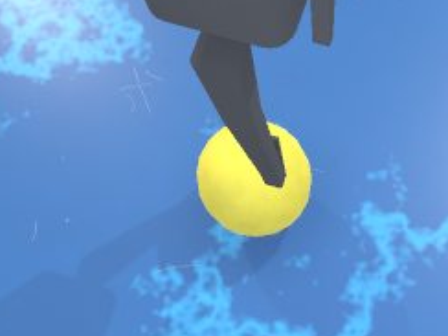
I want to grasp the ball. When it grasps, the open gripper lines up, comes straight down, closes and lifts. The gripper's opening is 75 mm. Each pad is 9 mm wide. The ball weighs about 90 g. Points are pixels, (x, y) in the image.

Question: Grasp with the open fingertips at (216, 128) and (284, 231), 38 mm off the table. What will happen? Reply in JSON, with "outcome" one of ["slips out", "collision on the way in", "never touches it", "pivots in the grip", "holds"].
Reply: {"outcome": "holds"}
